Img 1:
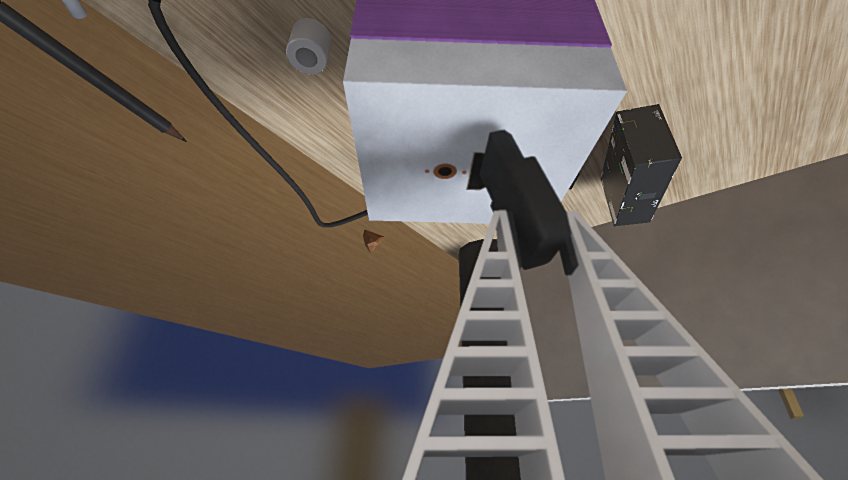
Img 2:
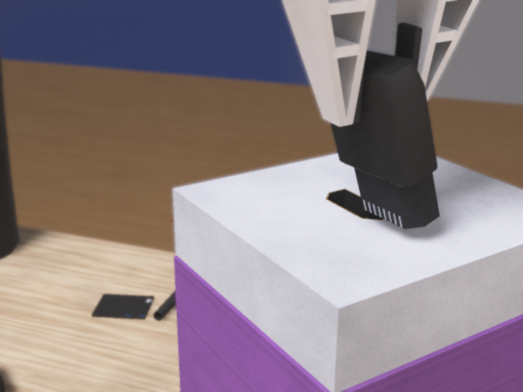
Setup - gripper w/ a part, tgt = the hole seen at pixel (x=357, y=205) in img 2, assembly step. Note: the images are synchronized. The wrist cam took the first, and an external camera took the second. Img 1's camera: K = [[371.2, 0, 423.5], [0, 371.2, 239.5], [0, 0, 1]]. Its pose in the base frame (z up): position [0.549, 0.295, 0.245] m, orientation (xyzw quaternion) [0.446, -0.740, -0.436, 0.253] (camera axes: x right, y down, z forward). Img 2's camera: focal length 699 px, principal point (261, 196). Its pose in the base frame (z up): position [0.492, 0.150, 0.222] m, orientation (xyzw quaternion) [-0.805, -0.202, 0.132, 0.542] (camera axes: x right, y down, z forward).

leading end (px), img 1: (495, 151)
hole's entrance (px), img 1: (482, 172)
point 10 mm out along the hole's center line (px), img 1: (483, 191)
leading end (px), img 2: (396, 211)
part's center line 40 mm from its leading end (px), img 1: (539, 240)
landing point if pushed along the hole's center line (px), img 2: (394, 228)
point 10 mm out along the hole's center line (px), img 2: (359, 173)
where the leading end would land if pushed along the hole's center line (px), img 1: (494, 141)
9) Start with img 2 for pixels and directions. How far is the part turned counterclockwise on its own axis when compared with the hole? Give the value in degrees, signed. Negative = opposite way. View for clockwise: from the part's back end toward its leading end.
1
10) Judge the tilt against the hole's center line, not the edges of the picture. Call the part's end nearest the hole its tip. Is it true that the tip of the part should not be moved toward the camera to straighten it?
No
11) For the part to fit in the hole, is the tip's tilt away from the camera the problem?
Yes
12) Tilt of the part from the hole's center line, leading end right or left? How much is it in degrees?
right, 14°
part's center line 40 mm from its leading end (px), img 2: (369, 78)
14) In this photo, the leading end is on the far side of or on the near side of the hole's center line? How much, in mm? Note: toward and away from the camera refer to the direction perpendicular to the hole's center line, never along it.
near side, 15 mm
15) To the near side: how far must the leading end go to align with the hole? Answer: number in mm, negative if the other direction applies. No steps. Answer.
-15
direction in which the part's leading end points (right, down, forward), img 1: [-0.29, -0.85, 0.45]
